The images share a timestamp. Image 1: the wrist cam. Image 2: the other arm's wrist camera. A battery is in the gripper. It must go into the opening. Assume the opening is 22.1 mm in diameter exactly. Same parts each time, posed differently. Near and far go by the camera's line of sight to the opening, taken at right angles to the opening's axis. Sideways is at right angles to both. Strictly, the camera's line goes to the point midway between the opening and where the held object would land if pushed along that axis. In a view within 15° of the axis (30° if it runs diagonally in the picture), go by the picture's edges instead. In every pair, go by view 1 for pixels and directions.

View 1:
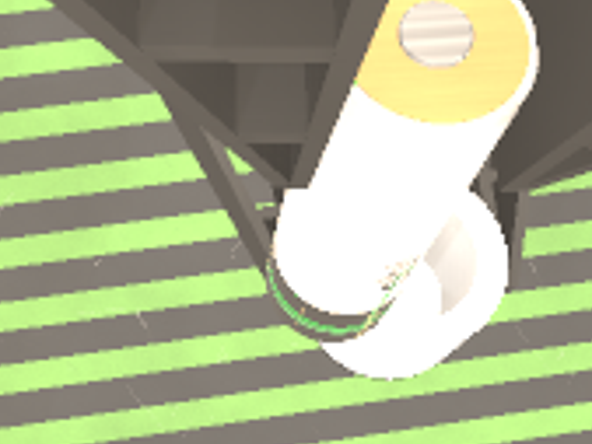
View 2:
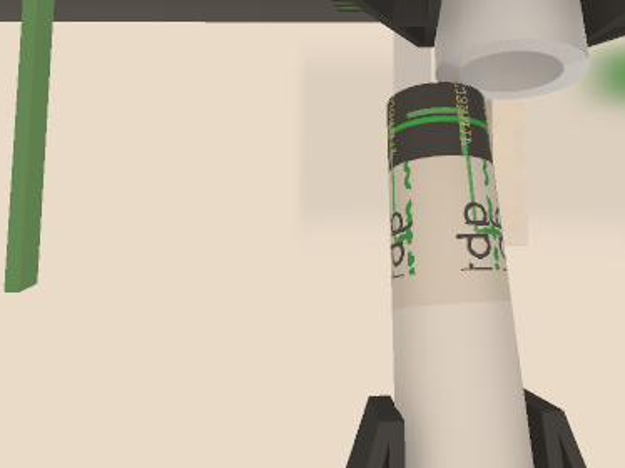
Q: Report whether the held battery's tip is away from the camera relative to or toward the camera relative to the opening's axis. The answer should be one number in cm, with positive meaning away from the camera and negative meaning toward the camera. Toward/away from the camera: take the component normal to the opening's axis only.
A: -1.28

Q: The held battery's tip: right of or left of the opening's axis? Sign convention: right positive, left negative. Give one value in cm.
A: -1.02

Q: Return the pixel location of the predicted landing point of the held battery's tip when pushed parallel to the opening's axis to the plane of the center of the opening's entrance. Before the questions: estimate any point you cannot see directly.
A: (325, 290)

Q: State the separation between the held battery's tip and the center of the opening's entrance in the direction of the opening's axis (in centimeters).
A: 0.55

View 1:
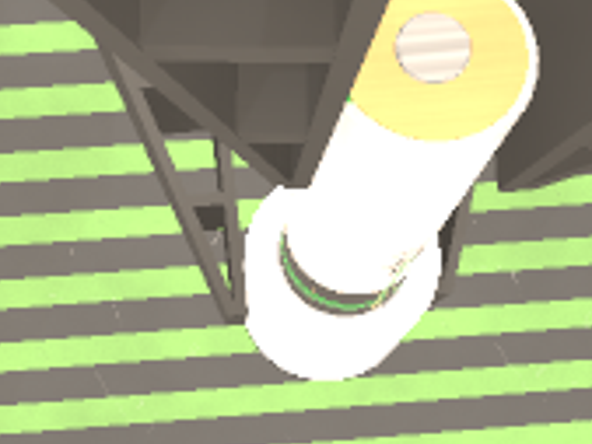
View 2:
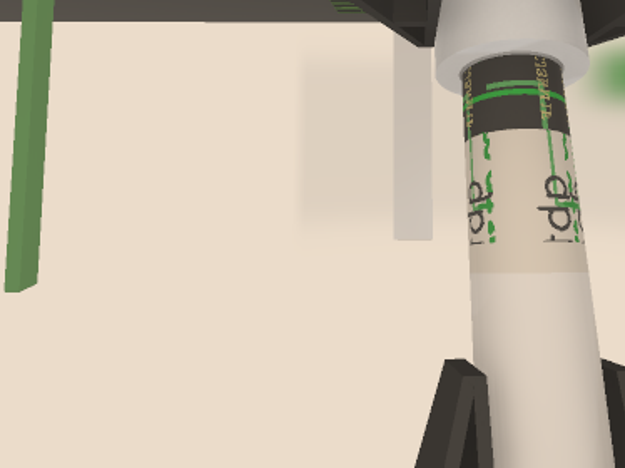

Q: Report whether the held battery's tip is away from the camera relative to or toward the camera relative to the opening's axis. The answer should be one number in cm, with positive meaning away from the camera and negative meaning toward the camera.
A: 0.00

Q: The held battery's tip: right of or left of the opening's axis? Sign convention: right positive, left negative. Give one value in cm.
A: 0.00

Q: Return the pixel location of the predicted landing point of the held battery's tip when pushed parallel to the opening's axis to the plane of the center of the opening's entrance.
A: (342, 255)

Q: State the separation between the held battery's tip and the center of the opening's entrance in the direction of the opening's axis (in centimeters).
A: 0.02

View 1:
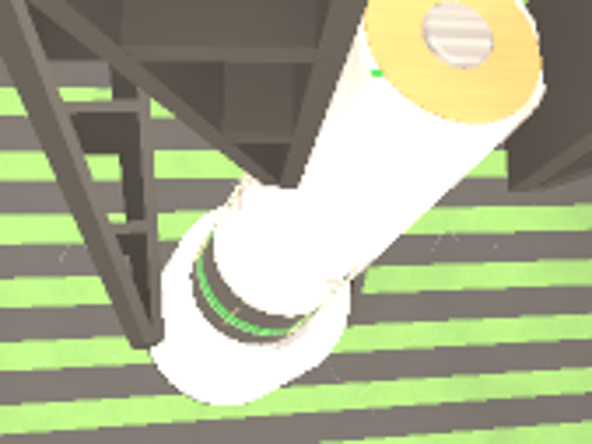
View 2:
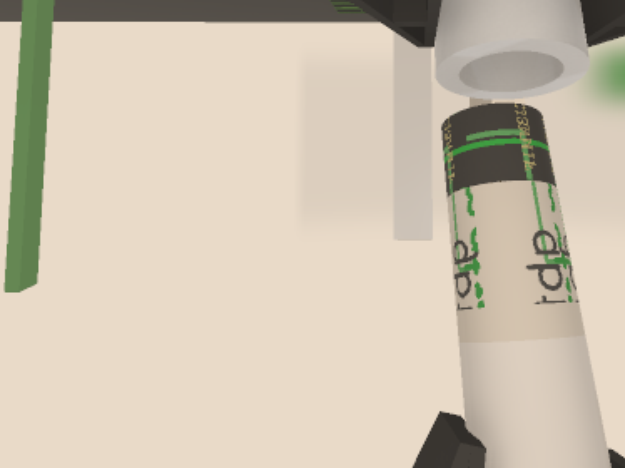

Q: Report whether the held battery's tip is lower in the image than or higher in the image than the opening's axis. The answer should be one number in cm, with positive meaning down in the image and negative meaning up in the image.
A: 0.22

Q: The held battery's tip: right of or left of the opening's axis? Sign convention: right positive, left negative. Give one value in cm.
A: -0.43

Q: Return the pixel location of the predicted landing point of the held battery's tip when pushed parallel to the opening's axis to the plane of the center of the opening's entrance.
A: (237, 299)

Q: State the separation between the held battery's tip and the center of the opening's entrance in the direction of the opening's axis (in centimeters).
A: 1.04
